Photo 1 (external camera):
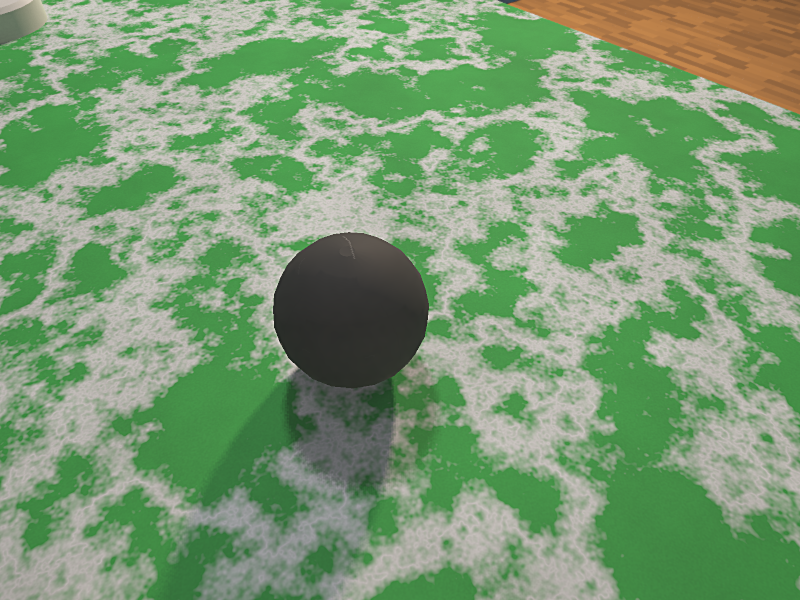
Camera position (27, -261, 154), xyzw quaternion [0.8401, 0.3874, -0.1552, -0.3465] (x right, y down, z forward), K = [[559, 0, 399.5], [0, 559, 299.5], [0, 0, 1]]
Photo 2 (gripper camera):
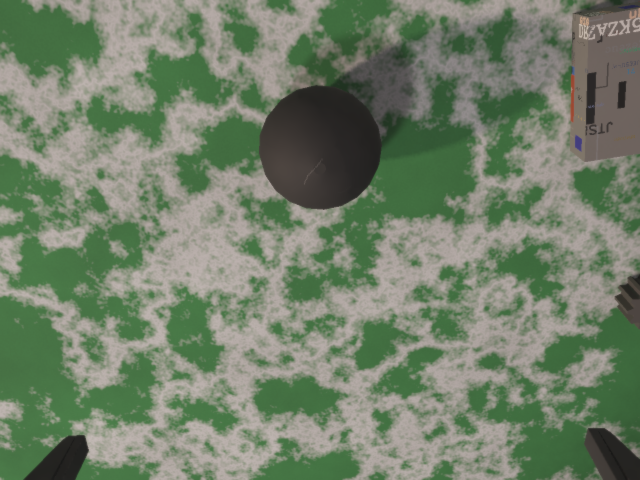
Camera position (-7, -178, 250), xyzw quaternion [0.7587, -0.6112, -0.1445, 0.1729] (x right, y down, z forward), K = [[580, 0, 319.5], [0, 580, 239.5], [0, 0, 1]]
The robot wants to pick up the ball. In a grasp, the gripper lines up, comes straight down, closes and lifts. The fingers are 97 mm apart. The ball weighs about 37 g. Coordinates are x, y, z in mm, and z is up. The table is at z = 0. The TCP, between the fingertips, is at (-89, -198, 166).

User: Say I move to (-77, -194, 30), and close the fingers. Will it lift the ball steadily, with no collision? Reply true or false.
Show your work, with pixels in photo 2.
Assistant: Open fingertips: (204, 159) and (449, 153)
Their height above the table: 30 mm
Way in: clear.
The fingers overlap it by 19 mm from their tips.
Width at the pads: 47 mm
Once gripped, the pads press on it about 10° from head-on.
Weight: about 37 g
Center of mass: (320, 148), 2 mm horizontally from the middle of where it's gripped
The pads can hold that.
Answer: true

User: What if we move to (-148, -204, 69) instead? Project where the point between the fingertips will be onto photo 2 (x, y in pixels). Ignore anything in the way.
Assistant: (310, 366)

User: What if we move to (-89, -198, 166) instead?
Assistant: (334, 440)

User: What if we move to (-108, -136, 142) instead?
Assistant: (59, 377)
